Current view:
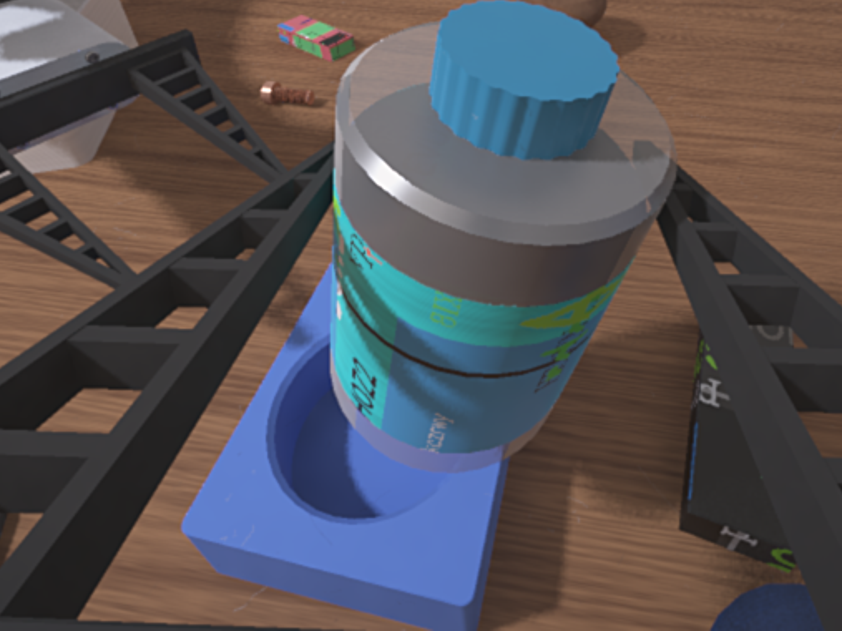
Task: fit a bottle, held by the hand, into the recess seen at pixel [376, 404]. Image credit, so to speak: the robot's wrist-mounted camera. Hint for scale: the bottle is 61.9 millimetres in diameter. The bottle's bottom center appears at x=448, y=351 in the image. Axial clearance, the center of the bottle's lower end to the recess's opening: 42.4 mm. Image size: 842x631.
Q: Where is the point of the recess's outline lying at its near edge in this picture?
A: x=388, y=511
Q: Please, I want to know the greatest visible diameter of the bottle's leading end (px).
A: 213 px
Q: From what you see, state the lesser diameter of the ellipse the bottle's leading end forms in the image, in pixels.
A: 199 px
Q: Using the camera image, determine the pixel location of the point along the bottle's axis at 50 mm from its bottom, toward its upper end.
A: x=480, y=233
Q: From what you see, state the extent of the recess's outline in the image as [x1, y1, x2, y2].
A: [273, 320, 473, 515]
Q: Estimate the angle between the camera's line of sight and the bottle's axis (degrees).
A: 30°
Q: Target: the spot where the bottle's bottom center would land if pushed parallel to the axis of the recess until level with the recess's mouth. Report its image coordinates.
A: x=455, y=427
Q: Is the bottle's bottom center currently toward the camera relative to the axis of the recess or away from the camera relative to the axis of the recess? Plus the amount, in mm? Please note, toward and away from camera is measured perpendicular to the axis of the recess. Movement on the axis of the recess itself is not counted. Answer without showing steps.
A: Toward, 14.6 mm
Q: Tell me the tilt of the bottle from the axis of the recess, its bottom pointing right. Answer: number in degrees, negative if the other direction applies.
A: -10
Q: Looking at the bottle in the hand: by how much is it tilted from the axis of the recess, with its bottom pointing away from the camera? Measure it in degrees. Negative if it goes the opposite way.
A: 5
